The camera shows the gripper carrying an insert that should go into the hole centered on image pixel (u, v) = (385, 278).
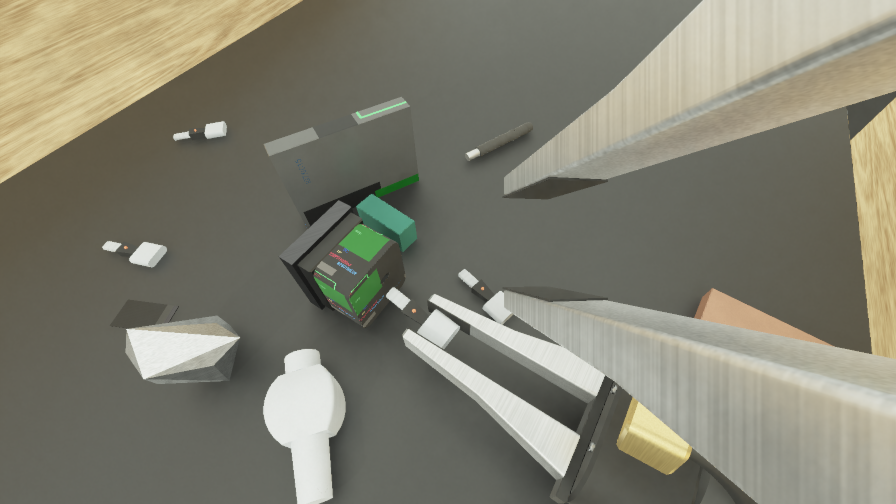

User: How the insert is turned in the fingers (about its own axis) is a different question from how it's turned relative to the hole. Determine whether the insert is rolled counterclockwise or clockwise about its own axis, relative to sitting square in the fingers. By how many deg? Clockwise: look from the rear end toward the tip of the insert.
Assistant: Unclear from this view: probably between 2 degrees counterclockwise and 39 degrees counterclockwise. I'd look again from closer, or from another side.

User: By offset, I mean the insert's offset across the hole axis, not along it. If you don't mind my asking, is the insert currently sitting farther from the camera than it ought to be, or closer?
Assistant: closer

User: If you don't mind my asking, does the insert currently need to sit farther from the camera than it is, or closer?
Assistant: farther

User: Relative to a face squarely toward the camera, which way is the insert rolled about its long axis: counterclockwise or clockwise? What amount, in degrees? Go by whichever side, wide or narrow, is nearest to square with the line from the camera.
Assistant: Can't tell exactly from this view: probably between 24 degrees clockwise and 13 degrees counterclockwise. I'd look again from closer, or from another side.

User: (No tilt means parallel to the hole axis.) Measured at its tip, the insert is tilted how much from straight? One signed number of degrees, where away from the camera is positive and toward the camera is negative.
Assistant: +3°

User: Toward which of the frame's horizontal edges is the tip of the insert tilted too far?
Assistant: Toward the top edge

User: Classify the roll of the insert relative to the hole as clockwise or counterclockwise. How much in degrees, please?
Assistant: Hard to tell from this view: somewhere between 1 degree counterclockwise and 39 degrees counterclockwise. A closer look or another angle would help.

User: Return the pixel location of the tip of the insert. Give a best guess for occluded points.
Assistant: (390, 292)

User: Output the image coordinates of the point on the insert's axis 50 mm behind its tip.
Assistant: (442, 334)

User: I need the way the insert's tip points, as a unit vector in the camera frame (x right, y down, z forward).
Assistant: [-0.76, -0.52, 0.39]

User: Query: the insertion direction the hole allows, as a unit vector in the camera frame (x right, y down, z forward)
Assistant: [-0.84, -0.43, 0.33]

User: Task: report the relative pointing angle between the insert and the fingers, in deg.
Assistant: 8 degrees

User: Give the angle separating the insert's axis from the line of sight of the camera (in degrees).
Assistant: 64 degrees

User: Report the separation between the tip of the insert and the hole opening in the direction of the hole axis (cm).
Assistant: 1.2 cm

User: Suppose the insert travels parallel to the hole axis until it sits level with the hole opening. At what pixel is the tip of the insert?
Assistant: (377, 284)
